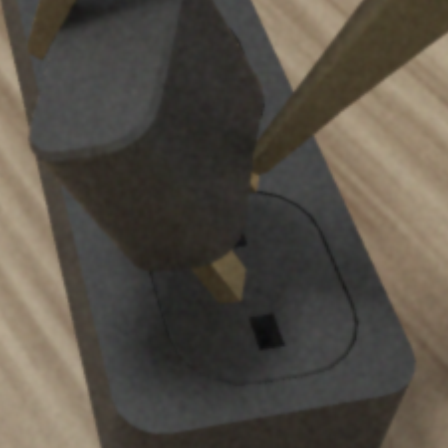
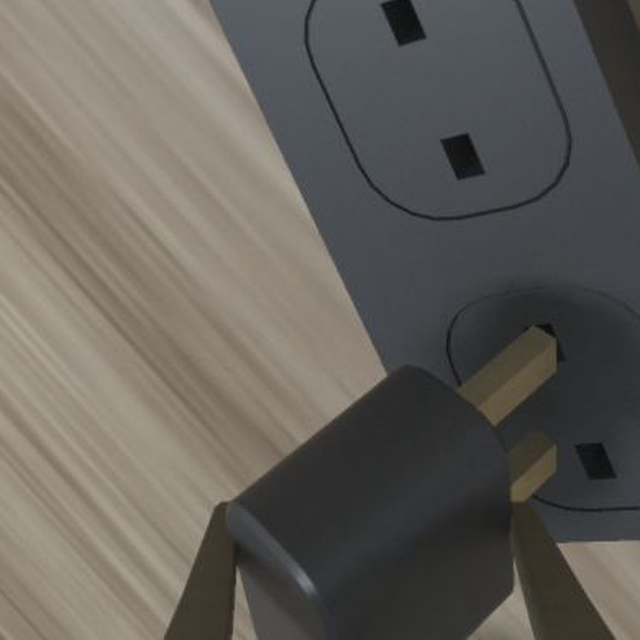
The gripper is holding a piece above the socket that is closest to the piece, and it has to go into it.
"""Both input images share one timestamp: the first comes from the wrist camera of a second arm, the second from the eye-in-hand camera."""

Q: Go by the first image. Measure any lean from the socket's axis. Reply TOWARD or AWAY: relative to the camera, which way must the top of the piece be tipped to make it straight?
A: AWAY
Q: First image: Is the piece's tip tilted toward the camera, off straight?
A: No.
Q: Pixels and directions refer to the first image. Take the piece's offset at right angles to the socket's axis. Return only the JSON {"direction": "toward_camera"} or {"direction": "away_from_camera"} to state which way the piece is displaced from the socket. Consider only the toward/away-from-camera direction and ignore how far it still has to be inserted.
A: {"direction": "away_from_camera"}
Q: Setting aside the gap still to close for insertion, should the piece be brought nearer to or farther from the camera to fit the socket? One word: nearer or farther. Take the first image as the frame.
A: nearer
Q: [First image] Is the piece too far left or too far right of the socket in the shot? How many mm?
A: Left, 2.7 mm
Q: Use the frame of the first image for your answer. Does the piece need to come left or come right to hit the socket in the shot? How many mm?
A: Right, 2.7 mm
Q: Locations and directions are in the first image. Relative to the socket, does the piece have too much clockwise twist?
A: Yes.
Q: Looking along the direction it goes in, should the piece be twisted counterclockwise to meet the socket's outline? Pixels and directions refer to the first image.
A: Yes.
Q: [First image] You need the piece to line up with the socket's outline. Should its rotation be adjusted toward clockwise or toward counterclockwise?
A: It should be adjusted toward counterclockwise.
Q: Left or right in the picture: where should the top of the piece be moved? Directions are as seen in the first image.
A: Right
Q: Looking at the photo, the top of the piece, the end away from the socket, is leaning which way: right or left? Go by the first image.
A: left
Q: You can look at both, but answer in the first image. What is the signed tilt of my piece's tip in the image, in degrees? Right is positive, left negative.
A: 27.7°
